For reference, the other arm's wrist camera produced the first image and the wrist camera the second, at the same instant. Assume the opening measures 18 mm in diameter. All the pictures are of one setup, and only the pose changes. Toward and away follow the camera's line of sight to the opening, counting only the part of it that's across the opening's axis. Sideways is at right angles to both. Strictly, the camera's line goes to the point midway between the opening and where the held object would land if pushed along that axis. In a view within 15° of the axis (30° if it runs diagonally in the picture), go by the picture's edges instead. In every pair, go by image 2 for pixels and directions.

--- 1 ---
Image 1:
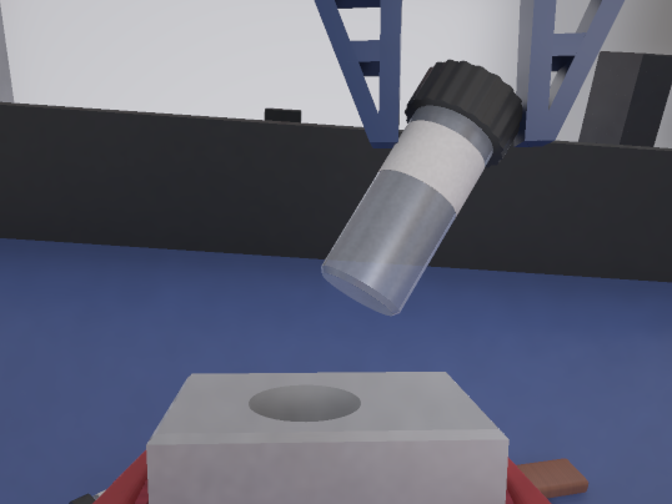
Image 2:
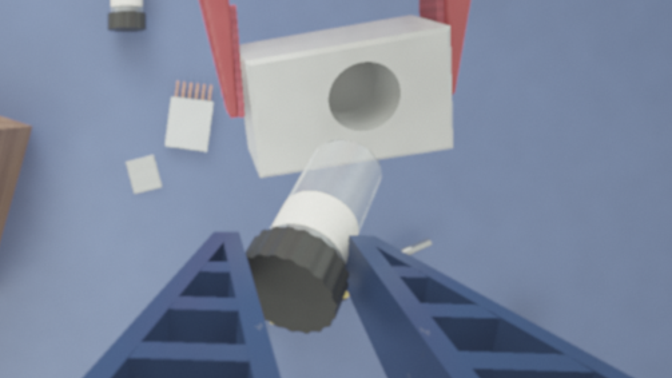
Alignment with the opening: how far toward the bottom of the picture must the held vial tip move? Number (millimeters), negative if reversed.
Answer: -12.9
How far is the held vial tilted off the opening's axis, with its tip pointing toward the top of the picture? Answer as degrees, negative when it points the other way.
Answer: 18
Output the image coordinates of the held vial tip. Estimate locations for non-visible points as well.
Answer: (347, 166)
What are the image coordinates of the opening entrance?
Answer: (364, 97)
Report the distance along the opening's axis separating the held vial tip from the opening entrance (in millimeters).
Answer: 15.7

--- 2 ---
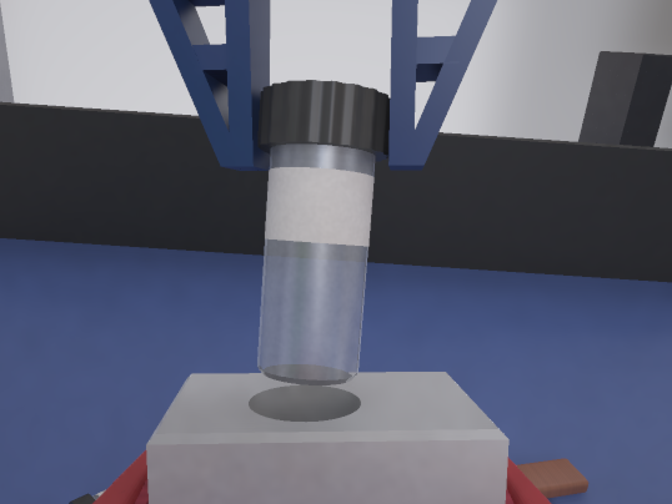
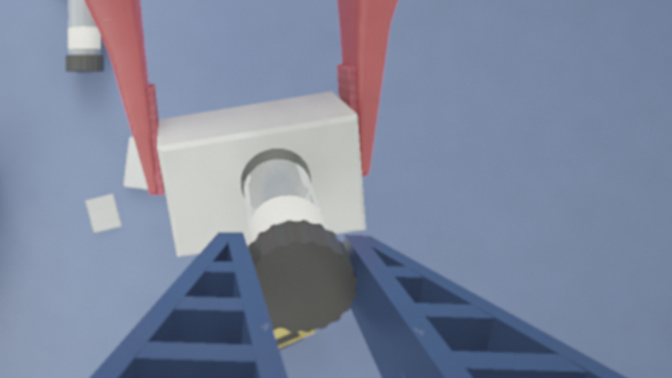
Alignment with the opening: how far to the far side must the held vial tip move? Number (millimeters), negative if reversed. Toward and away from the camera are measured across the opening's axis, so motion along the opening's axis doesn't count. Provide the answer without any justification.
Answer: 0.4
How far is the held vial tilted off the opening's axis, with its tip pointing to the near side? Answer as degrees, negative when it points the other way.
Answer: 2
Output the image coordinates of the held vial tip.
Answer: (276, 187)
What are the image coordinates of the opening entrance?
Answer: (275, 181)
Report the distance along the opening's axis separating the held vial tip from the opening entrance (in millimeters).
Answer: 4.7
